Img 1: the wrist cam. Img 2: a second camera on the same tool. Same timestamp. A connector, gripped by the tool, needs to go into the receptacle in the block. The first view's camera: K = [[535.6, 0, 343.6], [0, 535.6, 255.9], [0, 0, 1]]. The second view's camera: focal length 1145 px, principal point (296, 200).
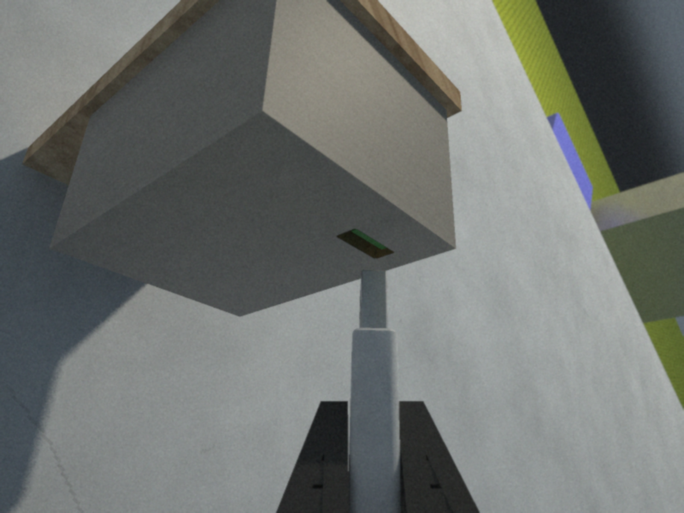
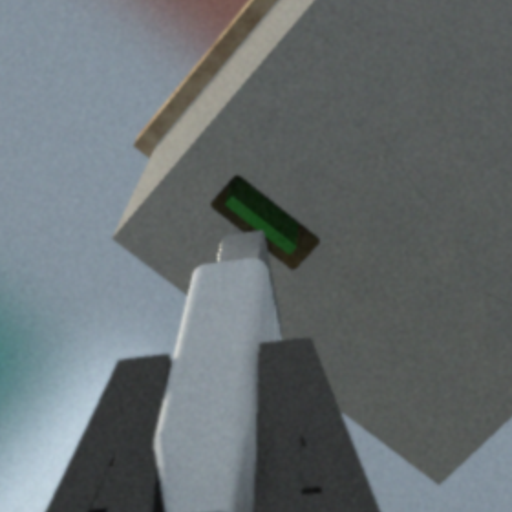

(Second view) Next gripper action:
Swing the connector's back end 3° nearer to the camera, pivoting on its leading end. Twist it 41° anticlockwise, as seen from its back end. Move the connector 3.0 mm nearer to the camera. Then slide it straight in.

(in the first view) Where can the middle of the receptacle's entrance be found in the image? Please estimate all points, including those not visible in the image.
(365, 244)

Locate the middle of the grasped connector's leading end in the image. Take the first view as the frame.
(372, 285)

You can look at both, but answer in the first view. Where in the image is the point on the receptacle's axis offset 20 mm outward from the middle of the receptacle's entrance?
(364, 342)

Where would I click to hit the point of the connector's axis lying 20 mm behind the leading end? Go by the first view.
(372, 392)

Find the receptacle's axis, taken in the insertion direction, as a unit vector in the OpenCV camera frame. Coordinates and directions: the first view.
[0.03, -0.89, 0.45]

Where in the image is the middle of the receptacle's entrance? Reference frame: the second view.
(265, 222)

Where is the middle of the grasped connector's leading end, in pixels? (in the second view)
(252, 282)

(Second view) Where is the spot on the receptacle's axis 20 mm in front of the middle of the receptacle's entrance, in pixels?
(253, 299)

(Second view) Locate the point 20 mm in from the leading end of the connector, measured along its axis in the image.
(239, 386)

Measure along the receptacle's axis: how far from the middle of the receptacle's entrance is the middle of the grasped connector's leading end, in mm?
9.8 mm

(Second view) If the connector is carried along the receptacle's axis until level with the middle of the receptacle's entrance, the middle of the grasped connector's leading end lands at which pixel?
(258, 246)

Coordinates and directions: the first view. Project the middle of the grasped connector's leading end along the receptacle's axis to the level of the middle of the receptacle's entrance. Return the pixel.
(373, 238)
